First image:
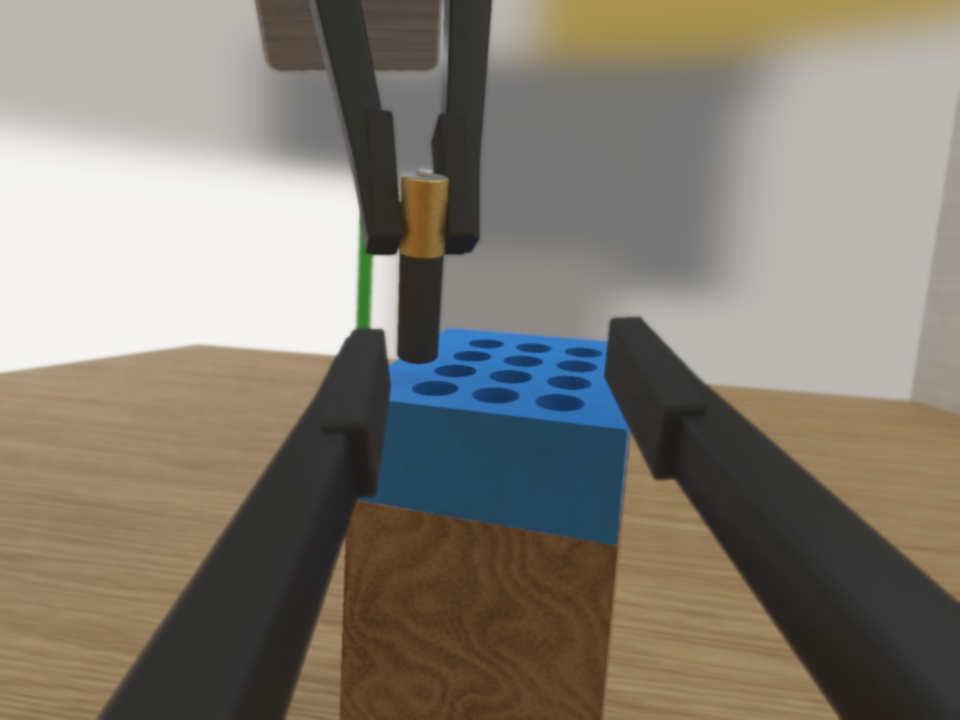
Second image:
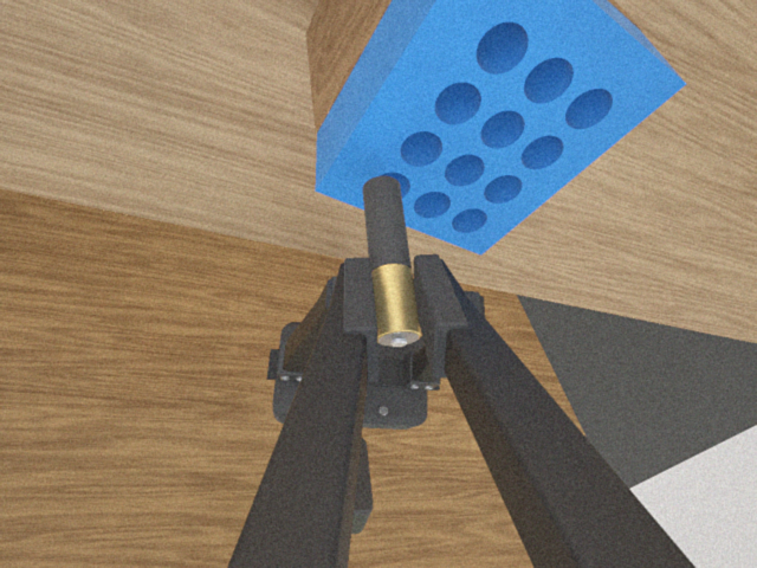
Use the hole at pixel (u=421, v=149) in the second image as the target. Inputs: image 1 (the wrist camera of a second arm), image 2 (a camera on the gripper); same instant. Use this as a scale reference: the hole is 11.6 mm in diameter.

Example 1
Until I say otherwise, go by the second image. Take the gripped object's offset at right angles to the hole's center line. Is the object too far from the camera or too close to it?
Too far from the camera, by 4.9 mm.
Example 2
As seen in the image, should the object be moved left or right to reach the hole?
Right
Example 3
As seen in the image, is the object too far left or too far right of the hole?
Too far left
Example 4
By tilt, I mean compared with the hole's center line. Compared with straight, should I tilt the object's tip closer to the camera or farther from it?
Farther from the camera.
